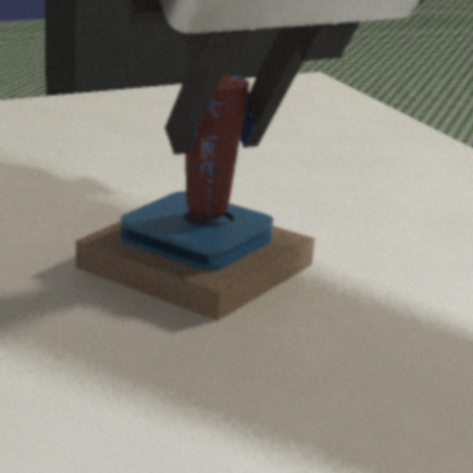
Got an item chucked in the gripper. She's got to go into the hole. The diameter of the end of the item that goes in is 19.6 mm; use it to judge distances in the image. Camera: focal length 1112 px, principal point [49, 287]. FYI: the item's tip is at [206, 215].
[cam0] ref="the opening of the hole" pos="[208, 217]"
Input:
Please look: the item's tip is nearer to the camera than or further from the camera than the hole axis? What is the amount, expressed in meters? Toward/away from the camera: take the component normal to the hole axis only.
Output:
Nearer, 0.0014 m
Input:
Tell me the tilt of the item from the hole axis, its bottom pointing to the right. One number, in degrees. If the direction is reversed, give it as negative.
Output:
-1
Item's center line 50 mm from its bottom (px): [214, 110]
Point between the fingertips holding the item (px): [211, 137]
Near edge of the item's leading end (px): [206, 220]
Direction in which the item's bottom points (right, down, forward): [-0.01, 0.91, 0.42]
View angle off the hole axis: 68°
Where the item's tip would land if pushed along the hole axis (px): [206, 218]
